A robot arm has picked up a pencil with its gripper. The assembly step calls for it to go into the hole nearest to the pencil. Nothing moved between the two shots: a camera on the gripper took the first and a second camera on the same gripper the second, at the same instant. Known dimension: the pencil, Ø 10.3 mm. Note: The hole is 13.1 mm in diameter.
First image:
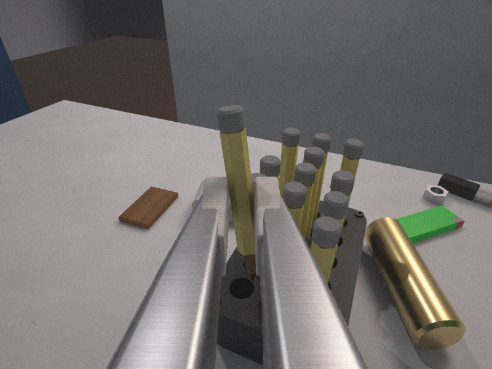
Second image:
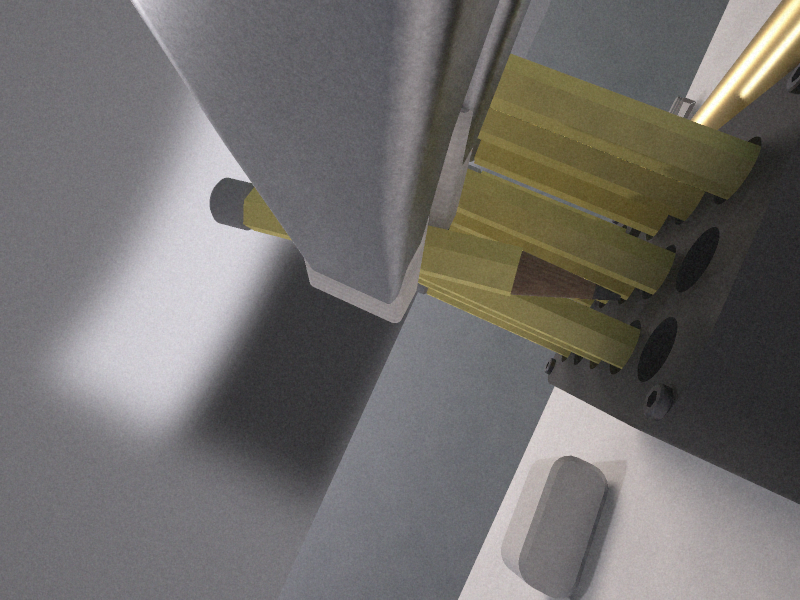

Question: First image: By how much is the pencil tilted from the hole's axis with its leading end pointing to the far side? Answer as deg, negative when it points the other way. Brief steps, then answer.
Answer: If it were straight, the pencil would be seen about 38° from end-on
It's seen about 46° from end-on
Its rear end leans 46 - 38 = 8° to the far side, so its leading end points to the near side
=> -8
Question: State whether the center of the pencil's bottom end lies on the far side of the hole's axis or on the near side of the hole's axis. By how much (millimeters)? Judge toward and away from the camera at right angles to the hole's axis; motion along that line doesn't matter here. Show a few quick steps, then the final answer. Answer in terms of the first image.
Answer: The first image: leading end at [252, 279], hole at [241, 287]
The second image: leading end at [620, 298], hole at [656, 349]
Let g be the gap along the axis, d the offset away from the first image's camera, and s the offset to the right in the first image
s ≈ 5.6 mm
In the first image it looks 3.7 mm out along the axis: 0.6 g + 0.8 d - 0.02 s = 3.7
In the second image it looks 9.3 mm out along the axis: 0.95 g + 0.28 d + 0.16 s = 9.3
Solving: g = 9.6 mm, d = -2.4 mm
=> near side, 2.4 mm
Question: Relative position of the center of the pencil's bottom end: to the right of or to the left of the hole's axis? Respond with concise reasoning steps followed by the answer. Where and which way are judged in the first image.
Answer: Leading end at [252, 279], hole at [241, 287]
Gap along the axis ≈ 9.5 mm
Pushed straight in, it lands at [252, 291]
Its miss has a component of 10.9 px right
Scale that way ≈ 1.93 px/mm
Offset = 10.9 / 1.93 = 5.6 mm
=> right
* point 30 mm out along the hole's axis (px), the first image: [241, 247]
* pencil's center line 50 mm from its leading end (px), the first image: [240, 191]
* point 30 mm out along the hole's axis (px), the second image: [504, 282]
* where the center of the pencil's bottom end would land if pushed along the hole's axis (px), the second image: [669, 319]
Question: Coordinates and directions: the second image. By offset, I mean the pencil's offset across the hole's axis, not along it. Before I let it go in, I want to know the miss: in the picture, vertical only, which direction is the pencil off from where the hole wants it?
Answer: Up
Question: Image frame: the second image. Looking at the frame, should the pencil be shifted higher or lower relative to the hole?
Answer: Lower
